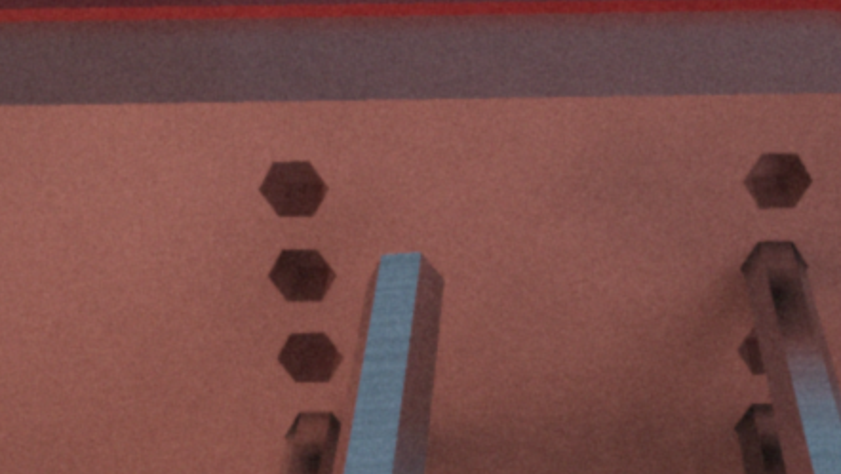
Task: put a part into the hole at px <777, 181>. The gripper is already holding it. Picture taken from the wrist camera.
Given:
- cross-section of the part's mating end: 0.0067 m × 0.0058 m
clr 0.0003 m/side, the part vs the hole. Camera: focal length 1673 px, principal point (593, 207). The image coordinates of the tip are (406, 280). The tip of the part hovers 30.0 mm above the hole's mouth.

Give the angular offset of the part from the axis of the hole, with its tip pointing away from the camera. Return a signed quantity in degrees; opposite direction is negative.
-1.9

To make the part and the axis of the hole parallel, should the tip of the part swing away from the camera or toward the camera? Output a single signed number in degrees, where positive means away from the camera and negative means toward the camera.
1.9

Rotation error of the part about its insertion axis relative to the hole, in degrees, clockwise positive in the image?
-3.9

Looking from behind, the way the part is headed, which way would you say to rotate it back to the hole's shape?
Clockwise.

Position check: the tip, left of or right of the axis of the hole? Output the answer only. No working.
left

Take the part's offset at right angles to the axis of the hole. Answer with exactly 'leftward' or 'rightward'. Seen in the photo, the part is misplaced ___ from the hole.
leftward

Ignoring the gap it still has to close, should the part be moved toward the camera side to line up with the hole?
No
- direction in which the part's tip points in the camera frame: [-0.02, -0.47, 0.88]
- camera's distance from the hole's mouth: 17.4 cm
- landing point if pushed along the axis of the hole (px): (429, 137)
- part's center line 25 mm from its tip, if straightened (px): (379, 447)
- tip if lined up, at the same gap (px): (819, 328)
